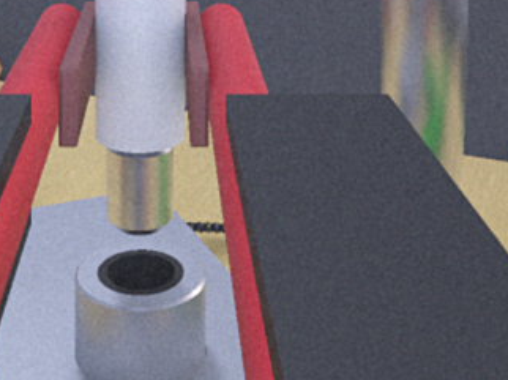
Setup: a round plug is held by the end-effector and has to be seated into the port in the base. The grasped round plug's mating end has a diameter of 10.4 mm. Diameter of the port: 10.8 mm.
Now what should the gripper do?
It's lined up and straight, so guide it straight in.

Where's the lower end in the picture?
[140, 224]

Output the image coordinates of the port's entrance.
[140, 271]

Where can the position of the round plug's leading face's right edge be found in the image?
[163, 224]

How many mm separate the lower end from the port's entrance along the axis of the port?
7.4 mm

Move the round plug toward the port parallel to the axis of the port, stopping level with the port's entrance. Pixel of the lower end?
[140, 271]
